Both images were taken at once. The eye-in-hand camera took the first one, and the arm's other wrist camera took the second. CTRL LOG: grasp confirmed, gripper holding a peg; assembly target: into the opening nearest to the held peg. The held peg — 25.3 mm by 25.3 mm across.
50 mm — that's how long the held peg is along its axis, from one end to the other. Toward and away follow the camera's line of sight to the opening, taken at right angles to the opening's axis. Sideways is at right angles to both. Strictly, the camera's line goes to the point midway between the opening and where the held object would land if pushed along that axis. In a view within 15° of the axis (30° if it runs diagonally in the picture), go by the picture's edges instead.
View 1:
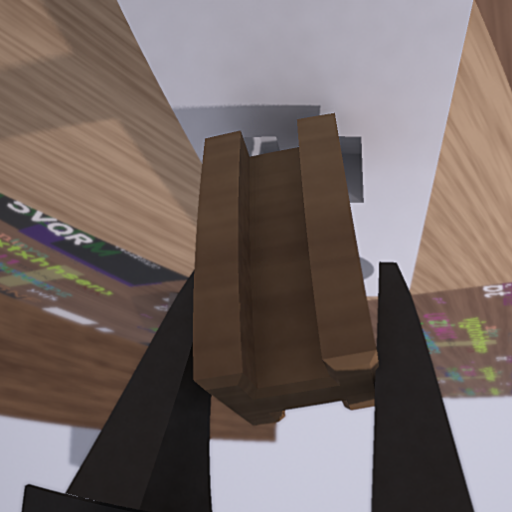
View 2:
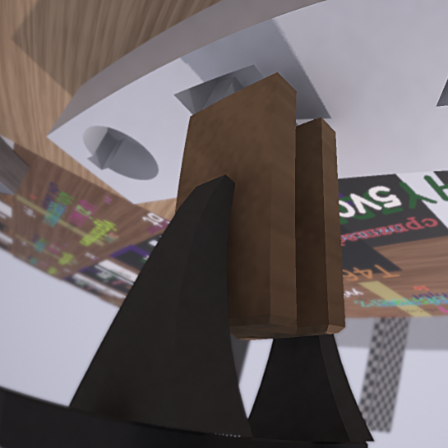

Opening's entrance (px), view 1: [301, 172]
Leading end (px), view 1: [281, 165]
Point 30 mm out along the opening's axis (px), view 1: [288, 293]
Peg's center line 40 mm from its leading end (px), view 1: [294, 342]
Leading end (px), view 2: [264, 119]
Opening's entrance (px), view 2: [241, 117]
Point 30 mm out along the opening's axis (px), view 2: [198, 212]
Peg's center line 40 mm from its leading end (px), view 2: [258, 284]
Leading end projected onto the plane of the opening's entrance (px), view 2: [271, 102]
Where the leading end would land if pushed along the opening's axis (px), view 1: [284, 143]
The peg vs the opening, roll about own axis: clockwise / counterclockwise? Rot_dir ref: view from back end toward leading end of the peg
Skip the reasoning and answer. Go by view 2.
Counterclockwise
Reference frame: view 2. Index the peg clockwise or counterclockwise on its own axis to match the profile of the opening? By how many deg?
Clockwise, 2°
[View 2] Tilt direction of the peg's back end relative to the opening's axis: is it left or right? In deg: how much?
Right, 16°
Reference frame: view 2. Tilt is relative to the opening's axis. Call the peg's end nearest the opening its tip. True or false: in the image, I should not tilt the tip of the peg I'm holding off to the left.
True
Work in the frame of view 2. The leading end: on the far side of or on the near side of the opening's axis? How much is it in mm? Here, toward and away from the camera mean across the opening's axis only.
Near side, 11 mm
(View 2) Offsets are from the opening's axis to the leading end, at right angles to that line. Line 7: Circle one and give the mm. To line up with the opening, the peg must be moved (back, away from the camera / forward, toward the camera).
Back, away from the camera, 11 mm
